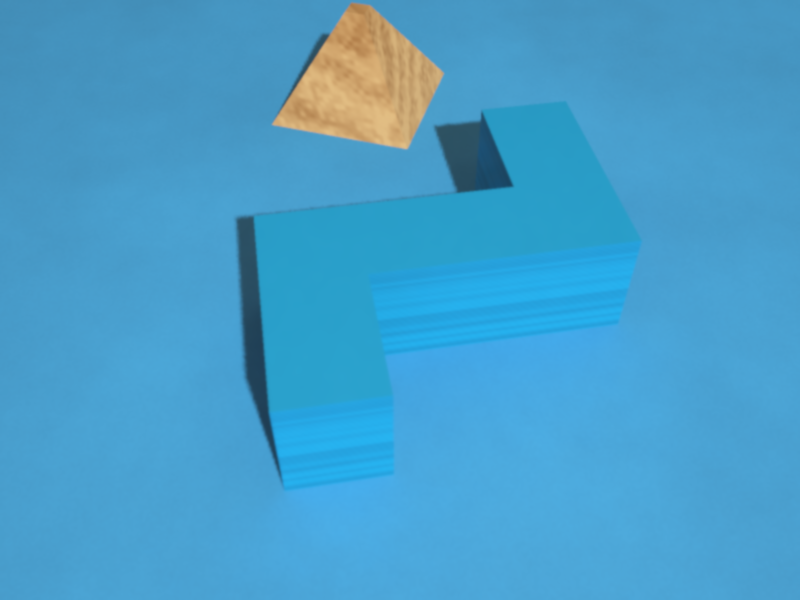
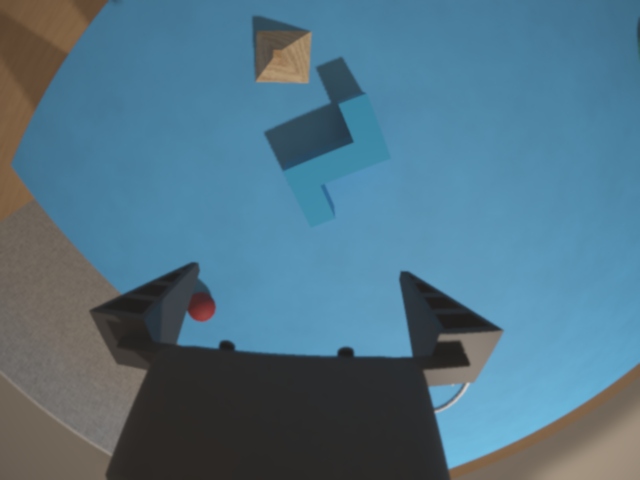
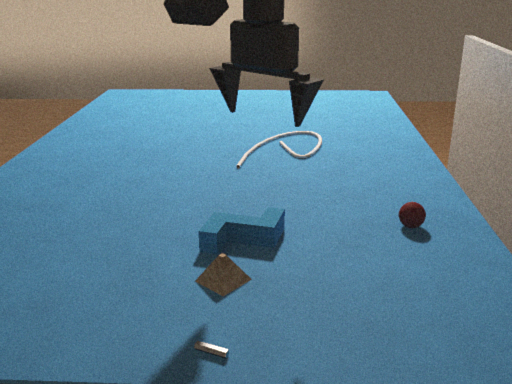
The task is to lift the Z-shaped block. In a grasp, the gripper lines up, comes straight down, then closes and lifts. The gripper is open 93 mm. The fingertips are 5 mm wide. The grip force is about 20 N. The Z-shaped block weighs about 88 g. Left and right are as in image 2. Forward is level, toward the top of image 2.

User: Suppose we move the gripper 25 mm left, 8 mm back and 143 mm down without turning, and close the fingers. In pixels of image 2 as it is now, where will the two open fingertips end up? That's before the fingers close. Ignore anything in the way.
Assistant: (228, 181) and (334, 184)

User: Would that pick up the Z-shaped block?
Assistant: Yes.
